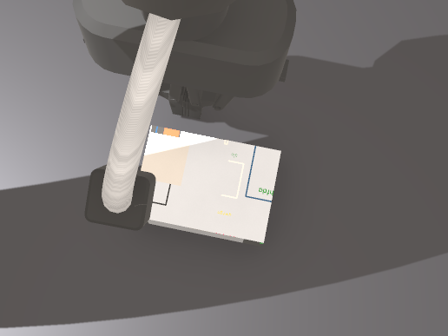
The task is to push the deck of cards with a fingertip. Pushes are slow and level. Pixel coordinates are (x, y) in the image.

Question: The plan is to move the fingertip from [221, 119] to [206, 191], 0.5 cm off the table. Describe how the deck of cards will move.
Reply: It slides along with almost no turn.
